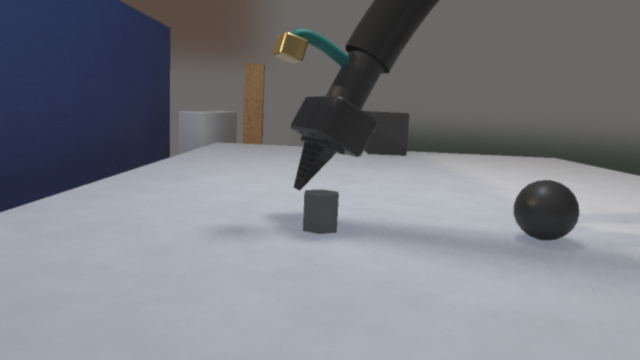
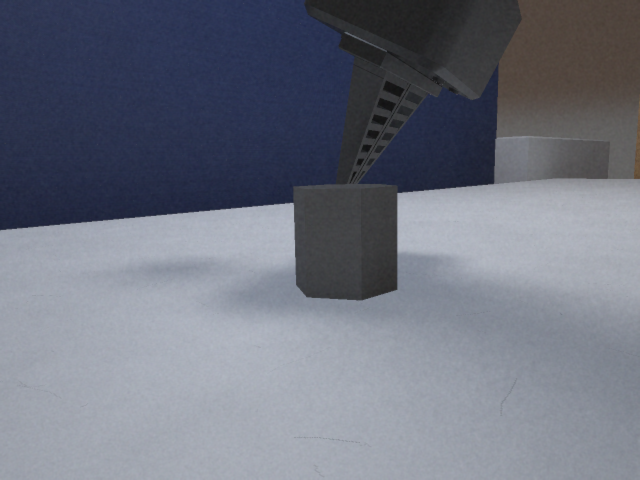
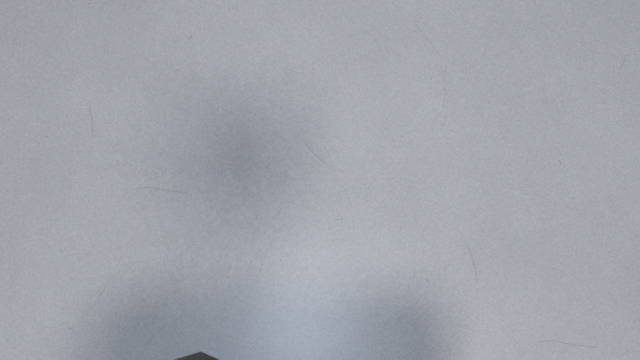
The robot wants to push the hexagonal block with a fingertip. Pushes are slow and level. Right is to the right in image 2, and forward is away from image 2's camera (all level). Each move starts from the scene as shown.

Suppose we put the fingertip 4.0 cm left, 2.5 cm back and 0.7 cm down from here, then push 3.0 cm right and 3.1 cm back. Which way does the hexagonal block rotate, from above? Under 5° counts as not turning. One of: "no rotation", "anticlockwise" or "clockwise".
anticlockwise

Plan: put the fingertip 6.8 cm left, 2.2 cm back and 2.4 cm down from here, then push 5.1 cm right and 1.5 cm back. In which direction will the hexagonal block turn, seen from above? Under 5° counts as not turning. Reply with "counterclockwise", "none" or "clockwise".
none

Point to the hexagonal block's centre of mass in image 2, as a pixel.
[344, 237]

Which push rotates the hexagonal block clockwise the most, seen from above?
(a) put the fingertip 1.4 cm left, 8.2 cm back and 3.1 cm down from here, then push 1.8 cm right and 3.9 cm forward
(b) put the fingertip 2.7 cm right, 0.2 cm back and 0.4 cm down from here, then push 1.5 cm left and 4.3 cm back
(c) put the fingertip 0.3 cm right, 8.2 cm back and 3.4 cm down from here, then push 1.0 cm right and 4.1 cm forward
(b)

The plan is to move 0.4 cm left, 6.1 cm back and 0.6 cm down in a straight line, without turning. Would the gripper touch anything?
Yes

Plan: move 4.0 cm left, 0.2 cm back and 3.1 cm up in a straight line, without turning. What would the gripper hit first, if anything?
Nothing

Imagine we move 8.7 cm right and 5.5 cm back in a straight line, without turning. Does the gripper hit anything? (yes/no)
no
